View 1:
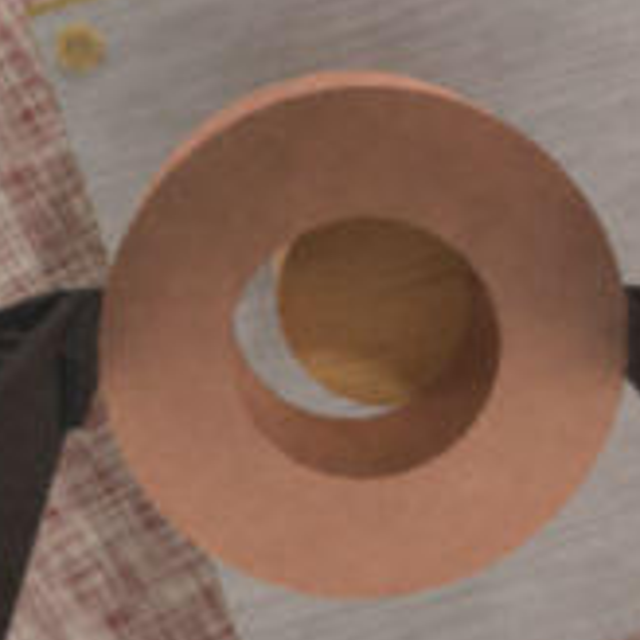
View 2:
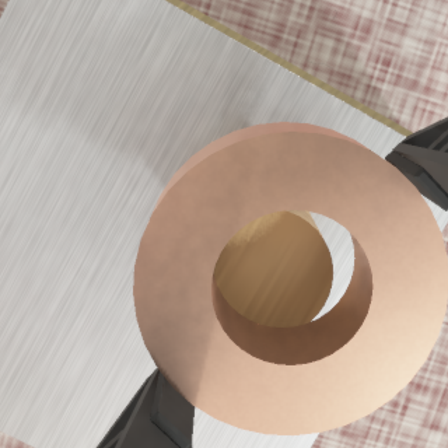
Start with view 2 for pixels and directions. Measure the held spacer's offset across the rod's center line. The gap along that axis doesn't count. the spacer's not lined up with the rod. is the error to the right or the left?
to the right
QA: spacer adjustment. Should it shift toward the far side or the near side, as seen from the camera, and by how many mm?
Far side, 2.3 mm
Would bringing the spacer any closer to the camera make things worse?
Yes
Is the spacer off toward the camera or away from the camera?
toward the camera
